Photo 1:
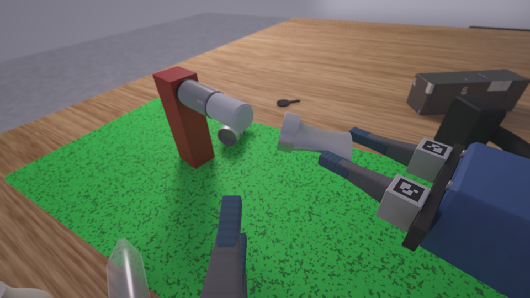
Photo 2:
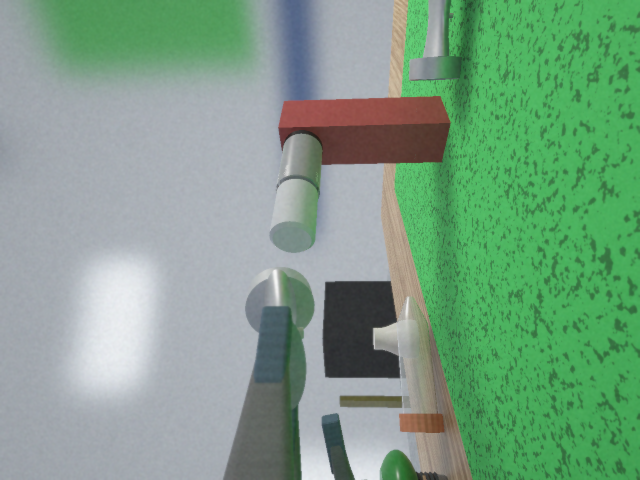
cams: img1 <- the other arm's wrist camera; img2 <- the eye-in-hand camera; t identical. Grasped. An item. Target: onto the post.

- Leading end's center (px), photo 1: (281, 130)
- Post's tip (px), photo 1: (244, 118)
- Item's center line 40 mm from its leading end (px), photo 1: (336, 144)
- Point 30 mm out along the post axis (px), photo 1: (272, 131)
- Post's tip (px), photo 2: (292, 240)
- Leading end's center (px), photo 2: (279, 296)
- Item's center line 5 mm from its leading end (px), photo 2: (279, 301)
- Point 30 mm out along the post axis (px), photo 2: (286, 289)
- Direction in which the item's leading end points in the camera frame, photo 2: [-0.16, -0.28, 0.95]
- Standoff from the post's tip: 36 mm
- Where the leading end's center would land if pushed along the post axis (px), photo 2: (287, 236)
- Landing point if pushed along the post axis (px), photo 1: (247, 115)

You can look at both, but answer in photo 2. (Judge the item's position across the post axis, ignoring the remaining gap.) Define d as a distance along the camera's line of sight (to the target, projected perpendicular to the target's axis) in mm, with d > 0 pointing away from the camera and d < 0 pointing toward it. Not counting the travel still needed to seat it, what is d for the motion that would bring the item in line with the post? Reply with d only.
2

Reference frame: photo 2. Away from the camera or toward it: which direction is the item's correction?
Away from the camera.

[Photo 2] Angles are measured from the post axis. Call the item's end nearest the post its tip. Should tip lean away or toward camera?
toward

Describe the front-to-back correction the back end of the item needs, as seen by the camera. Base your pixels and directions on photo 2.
Leaning away from the camera

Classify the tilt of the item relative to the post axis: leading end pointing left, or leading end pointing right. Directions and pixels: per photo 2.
Left

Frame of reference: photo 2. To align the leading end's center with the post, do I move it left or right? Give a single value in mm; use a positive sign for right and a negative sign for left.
+2
